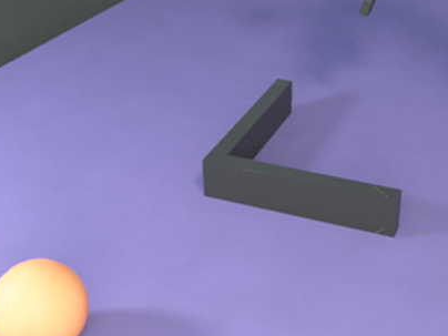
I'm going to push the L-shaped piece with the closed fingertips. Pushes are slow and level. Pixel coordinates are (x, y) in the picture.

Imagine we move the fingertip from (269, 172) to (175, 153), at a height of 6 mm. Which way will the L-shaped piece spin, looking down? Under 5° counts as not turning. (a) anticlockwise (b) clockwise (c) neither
c
